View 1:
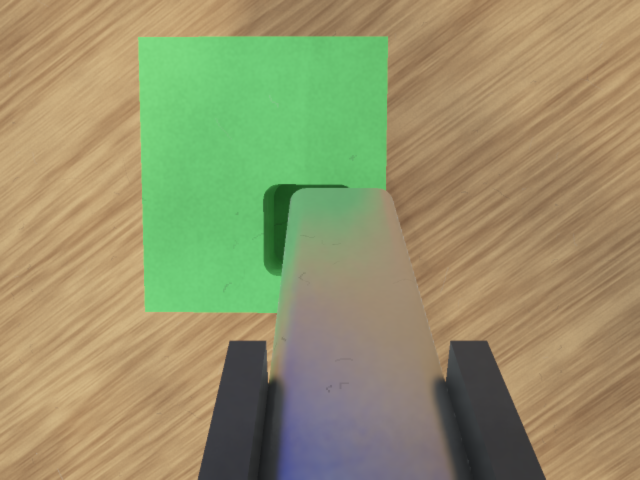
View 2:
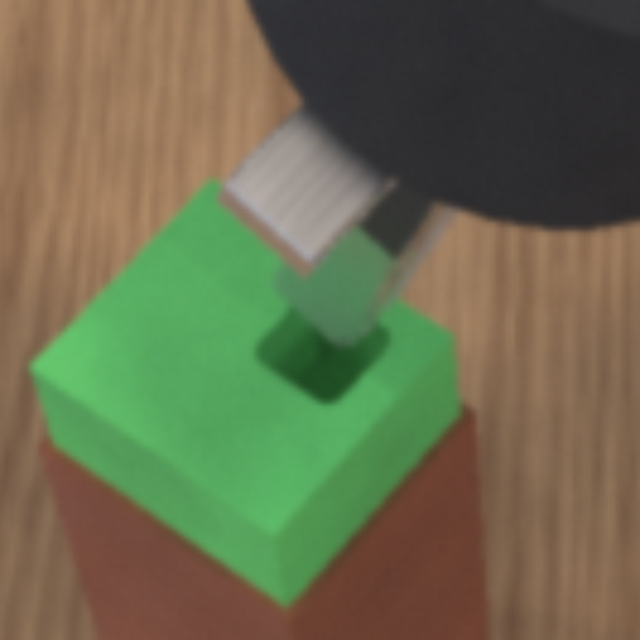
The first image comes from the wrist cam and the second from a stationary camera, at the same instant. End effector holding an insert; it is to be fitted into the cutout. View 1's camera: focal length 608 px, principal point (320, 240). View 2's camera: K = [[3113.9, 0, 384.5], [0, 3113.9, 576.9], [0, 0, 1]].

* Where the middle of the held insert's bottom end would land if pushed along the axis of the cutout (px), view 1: (340, 230)
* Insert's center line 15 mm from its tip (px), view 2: (360, 249)

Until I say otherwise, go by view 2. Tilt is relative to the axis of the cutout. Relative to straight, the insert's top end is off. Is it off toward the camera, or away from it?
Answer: toward

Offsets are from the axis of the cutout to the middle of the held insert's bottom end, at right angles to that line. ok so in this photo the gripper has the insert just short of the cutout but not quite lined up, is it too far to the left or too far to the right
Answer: too far to the right

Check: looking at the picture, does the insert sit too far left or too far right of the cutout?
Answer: Too far right
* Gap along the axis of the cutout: 11.7 mm
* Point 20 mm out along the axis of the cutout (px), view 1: (304, 240)
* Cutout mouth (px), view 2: (322, 345)

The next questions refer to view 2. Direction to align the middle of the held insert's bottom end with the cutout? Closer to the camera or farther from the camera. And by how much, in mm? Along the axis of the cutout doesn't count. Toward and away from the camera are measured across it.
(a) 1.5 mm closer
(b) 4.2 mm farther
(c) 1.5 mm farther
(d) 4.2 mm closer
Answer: d
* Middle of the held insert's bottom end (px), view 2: (339, 282)
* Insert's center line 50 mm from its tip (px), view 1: (356, 454)
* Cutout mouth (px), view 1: (309, 230)
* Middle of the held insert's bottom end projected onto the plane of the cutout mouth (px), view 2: (344, 320)
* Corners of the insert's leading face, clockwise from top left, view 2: (333, 211), (413, 281), (346, 354), (265, 282)
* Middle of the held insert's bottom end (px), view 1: (340, 235)
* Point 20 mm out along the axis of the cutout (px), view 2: (313, 279)

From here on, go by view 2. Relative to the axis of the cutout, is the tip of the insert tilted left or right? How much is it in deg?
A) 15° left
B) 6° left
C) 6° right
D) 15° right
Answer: A
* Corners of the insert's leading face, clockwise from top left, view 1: (289, 188), (393, 188), (388, 279), (291, 279)
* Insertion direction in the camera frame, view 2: [0.06, 0.45, 0.89]
